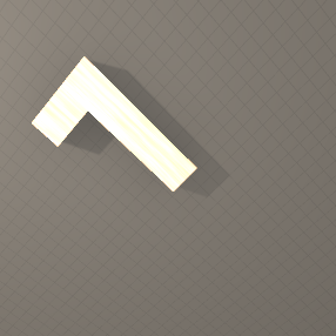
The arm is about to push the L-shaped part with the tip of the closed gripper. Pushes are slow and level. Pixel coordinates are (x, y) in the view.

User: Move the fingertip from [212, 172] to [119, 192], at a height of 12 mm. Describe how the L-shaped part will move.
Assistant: It slides, and turns clockwise by about 40° (seen from above).
